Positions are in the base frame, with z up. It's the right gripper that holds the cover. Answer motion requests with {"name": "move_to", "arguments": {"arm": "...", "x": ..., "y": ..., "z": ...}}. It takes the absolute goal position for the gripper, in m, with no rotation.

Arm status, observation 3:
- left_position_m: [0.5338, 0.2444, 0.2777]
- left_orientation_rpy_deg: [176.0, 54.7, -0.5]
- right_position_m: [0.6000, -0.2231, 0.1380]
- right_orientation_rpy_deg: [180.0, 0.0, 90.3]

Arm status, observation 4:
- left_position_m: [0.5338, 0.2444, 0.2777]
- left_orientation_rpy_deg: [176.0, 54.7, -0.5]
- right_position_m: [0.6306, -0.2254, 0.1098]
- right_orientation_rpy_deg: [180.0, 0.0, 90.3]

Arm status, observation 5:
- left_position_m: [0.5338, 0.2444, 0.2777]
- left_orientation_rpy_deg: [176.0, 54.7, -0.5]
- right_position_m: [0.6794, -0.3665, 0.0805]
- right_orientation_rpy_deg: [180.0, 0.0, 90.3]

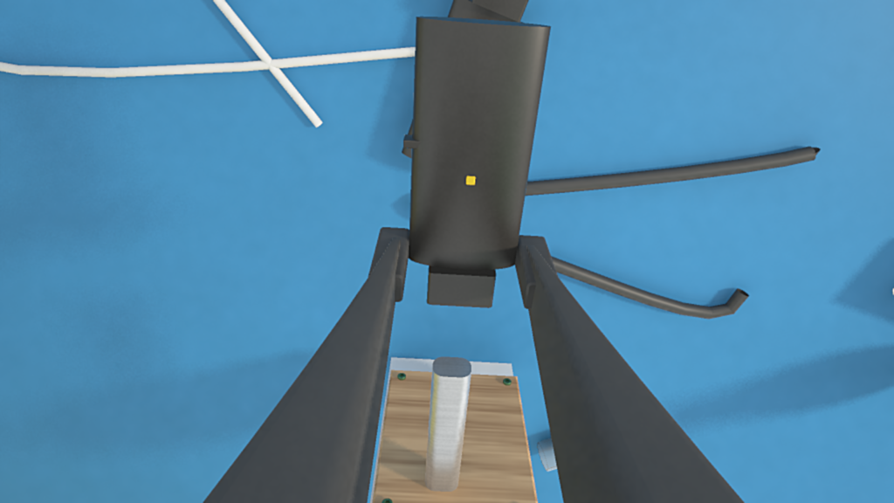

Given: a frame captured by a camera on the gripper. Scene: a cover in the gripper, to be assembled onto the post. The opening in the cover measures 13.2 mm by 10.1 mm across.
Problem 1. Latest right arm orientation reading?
[180.0, 0.0, 90.3]
